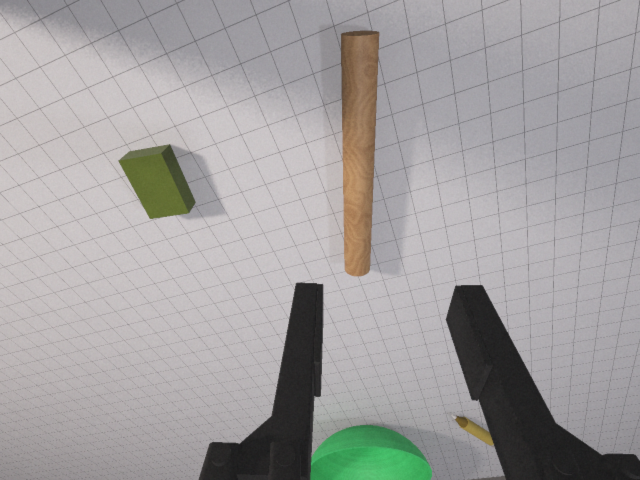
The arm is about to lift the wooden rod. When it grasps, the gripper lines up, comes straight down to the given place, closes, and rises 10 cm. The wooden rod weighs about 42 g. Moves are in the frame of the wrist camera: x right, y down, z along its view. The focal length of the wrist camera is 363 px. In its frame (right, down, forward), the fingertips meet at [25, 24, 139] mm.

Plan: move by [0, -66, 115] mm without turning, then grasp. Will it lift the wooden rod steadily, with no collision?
No.

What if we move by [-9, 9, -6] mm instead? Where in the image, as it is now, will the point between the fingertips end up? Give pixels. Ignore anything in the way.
[363, 327]

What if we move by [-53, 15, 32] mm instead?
[260, 322]

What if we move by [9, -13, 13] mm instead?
[402, 264]

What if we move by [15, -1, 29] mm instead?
[407, 288]

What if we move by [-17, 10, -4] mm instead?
[342, 330]

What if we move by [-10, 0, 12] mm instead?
[355, 296]

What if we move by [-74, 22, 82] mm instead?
[240, 314]

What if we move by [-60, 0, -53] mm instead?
[172, 339]
